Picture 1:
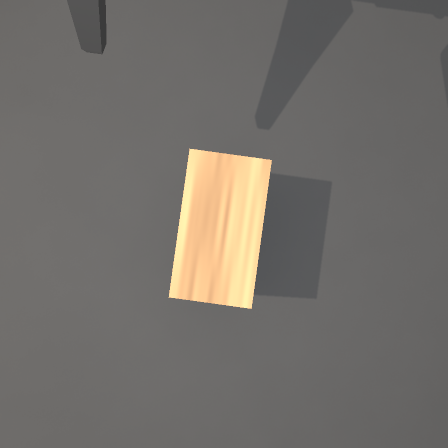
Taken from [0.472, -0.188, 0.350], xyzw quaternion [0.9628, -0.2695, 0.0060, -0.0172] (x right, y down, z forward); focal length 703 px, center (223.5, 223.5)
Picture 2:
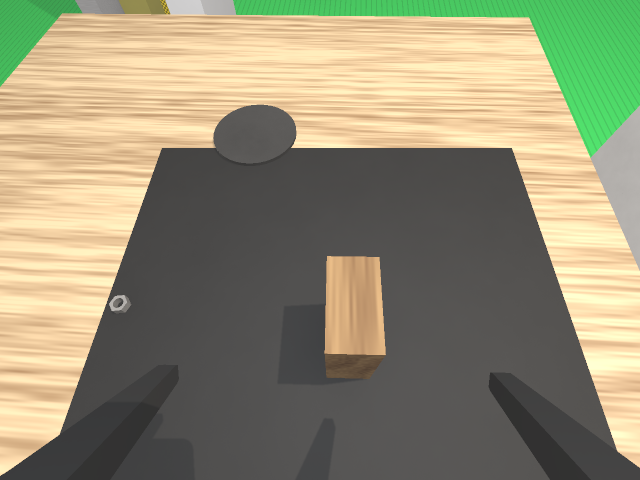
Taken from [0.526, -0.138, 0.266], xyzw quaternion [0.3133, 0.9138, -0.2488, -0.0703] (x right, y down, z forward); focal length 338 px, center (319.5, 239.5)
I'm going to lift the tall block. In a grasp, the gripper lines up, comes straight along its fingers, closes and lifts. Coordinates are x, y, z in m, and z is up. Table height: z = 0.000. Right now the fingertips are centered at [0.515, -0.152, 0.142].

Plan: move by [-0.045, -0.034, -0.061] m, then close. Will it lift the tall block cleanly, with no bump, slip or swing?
Yes.

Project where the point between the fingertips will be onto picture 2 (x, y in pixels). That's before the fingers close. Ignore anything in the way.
[356, 291]
